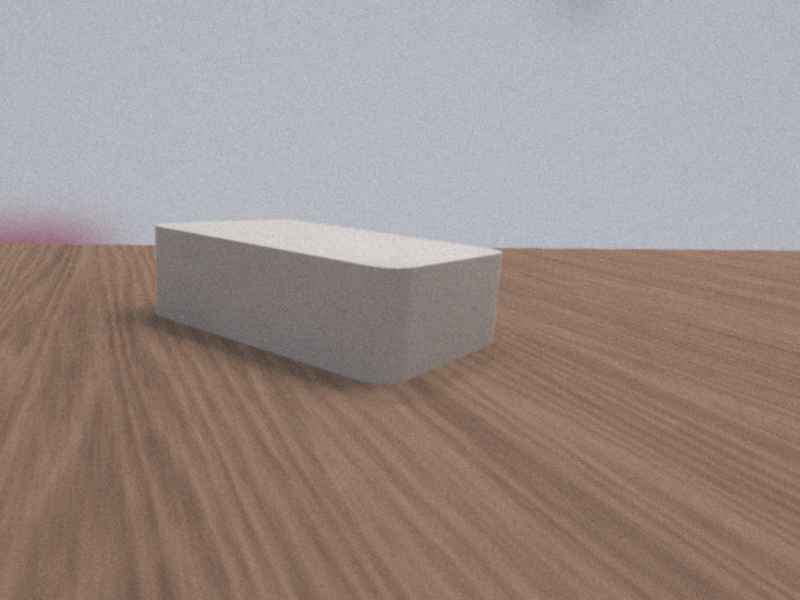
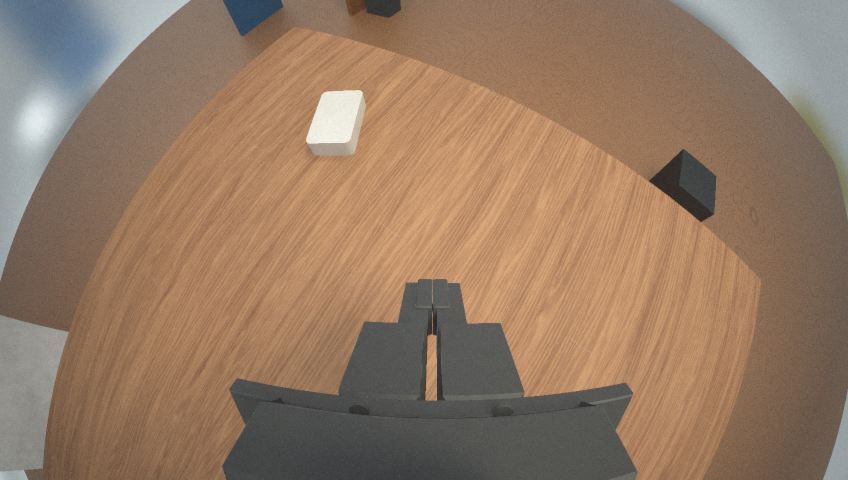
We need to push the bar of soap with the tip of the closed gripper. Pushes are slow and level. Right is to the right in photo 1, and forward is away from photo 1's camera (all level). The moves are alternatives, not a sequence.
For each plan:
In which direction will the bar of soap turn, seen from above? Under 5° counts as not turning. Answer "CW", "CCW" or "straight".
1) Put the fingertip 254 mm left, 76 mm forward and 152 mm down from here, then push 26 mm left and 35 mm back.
CCW
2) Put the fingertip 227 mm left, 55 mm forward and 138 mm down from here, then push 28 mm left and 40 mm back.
CW
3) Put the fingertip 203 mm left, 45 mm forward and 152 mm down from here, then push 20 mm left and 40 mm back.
CW
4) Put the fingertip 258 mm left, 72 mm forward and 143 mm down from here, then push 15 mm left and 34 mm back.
CCW
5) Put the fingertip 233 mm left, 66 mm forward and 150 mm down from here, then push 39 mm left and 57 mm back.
straight
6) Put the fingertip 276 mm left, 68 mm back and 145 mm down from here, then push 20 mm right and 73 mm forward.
CCW
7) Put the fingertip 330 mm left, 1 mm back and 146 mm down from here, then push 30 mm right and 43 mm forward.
CW
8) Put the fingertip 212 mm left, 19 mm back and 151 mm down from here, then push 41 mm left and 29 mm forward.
straight
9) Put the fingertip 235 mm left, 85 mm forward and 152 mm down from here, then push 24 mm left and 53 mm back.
straight
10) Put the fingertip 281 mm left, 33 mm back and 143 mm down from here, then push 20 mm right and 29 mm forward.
CCW
